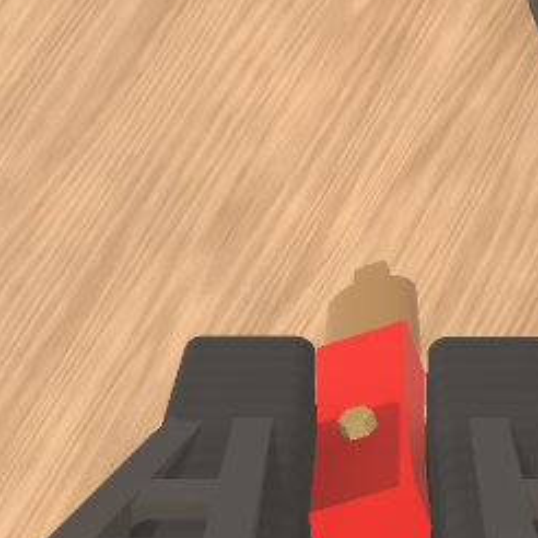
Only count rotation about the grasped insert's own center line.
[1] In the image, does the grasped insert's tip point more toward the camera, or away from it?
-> away

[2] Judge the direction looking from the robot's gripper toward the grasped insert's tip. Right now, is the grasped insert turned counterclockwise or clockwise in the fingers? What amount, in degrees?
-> counterclockwise, 20°

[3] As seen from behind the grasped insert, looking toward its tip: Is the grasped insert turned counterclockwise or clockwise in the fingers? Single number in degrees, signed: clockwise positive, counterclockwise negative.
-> -20

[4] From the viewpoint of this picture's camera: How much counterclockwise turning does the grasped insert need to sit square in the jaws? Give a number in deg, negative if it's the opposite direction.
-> -20
